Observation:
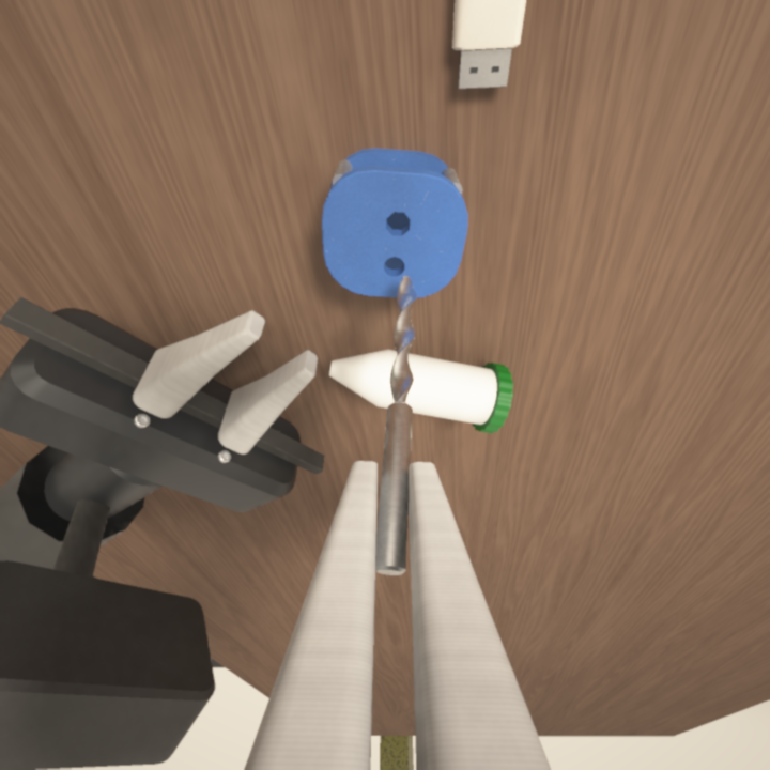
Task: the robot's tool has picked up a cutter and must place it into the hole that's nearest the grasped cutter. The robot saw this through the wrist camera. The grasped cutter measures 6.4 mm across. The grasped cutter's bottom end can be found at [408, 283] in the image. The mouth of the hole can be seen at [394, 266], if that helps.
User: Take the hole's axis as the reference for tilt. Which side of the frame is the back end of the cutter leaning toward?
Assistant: Left
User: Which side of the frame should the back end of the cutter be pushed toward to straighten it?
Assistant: Right
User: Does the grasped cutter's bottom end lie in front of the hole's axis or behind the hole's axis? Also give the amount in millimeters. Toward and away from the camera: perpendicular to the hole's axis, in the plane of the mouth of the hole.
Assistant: Behind, 2.0 mm
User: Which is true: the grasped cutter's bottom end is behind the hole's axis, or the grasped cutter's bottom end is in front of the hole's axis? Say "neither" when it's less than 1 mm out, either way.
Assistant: Behind
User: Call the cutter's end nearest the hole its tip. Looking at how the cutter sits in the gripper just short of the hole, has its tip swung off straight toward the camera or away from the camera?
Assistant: Its tip has swung 12° toward the camera.
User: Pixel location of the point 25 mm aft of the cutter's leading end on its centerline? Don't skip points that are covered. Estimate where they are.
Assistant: [404, 341]
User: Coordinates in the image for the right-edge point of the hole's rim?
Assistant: [404, 266]
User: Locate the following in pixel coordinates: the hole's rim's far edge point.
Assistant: [394, 276]
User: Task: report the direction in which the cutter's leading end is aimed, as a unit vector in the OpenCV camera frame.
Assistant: [0.08, -0.81, 0.58]
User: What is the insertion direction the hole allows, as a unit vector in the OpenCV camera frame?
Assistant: [0.01, -0.67, 0.74]
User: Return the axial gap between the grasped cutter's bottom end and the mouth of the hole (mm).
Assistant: 8.0 mm
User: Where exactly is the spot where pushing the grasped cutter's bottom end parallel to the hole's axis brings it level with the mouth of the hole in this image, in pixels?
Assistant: [407, 271]
